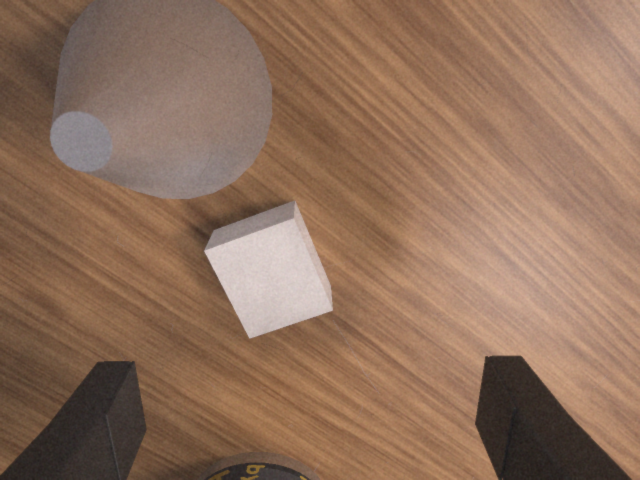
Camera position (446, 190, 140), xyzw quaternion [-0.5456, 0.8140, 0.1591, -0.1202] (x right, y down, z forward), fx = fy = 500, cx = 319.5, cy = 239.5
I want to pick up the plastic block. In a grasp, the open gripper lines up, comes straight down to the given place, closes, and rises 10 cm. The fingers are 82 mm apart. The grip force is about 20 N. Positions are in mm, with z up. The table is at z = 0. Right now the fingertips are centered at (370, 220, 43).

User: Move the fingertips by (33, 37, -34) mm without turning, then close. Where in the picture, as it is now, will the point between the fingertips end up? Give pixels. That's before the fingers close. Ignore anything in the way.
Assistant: (151, 271)

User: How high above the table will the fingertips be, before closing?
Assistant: 8 mm

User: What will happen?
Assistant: A finger hits the plastic block on the way in.

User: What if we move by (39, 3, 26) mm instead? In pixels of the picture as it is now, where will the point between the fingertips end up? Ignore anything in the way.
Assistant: (206, 332)
